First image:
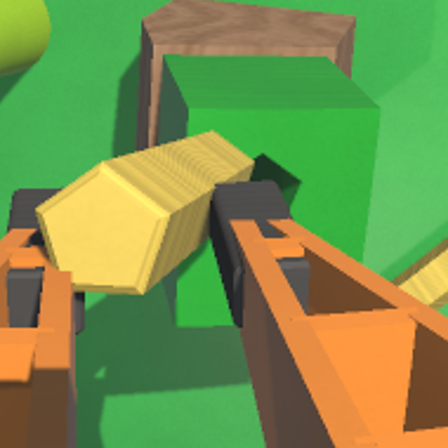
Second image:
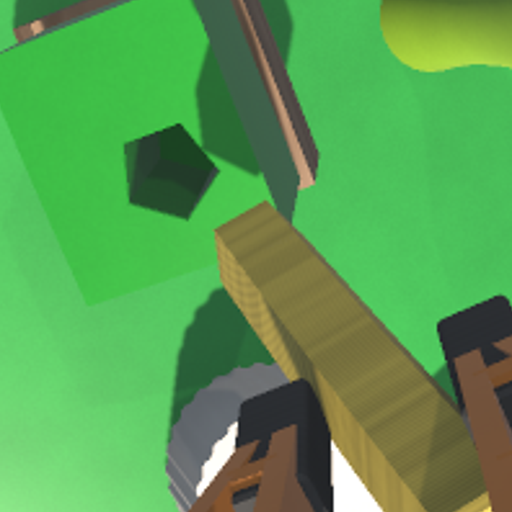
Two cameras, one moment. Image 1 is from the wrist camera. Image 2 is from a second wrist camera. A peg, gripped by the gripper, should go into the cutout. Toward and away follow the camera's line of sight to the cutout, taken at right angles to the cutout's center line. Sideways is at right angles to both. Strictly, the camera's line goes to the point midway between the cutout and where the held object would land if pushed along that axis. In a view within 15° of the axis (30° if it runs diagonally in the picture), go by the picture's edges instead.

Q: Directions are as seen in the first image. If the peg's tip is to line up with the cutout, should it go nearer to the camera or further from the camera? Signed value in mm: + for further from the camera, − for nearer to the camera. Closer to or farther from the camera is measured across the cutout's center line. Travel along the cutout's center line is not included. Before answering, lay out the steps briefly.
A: The first image: tip at x=213, y=174, cutout at x=259, y=196
The second image: tip at x=253, y=243, cutout at x=167, y=172
Let g be the gap along the axis, d the offset away from the first image's camera, and s the offset to the right in the first image
s ≈ -5.2 mm
In the first image it looks -6.6 mm out along the axis: 0.44 g + 0.9 d + 0.03 s = -6.6
In the second image it looks 15.8 mm across the axis (right is positive): -0.99 d - 0.12 s = 15.8
Solving: g = 16.7 mm, d = -15.3 mm
Answer: 15.3

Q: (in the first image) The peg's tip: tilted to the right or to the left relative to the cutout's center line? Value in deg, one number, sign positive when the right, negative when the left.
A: 10

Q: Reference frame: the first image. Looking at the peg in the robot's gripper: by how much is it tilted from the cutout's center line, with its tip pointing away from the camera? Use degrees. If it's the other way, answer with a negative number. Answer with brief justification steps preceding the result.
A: Tip at x=213, y=174
50 mm back along its center line: x=143, y=212
If it were straight, that would be at x=284, y=329
The difference has a component of 148.1 px nearer to the camera
At about 7.56 px/mm, that's 148.1 / 7.56 = 19.6 mm
Its tail end leans asin(19.6 / 50) = 23° that way, so its tip points further from the camera
Answer: 23
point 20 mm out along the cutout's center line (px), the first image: x=284, y=242
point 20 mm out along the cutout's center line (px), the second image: x=143, y=208
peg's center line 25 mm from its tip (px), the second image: x=319, y=326
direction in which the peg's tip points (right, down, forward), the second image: [-0.39, -0.31, 0.87]
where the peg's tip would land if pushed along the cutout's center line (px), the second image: x=263, y=210
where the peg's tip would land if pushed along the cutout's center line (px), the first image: x=197, y=139

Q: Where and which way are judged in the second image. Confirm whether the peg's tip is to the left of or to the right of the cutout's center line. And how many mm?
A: right, 16.1 mm

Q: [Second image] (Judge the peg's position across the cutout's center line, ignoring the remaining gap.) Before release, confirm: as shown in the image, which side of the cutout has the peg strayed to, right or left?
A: Right
